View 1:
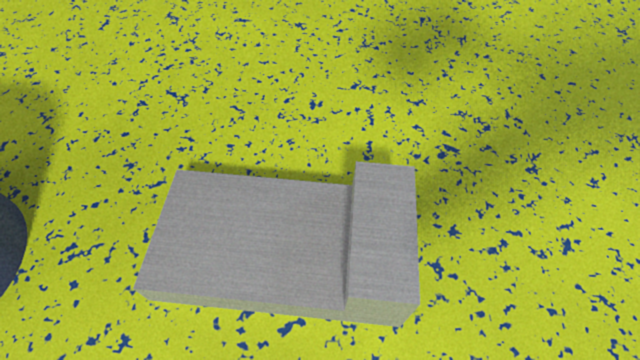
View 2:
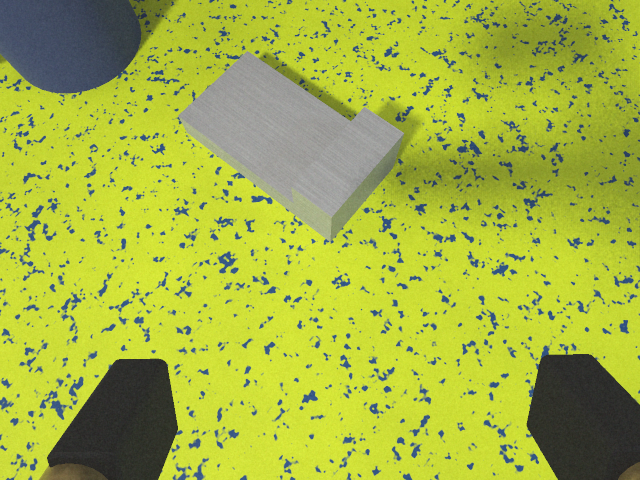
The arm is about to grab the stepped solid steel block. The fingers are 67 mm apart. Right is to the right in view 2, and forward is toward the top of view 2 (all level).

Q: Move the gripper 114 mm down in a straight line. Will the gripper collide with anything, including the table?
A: No
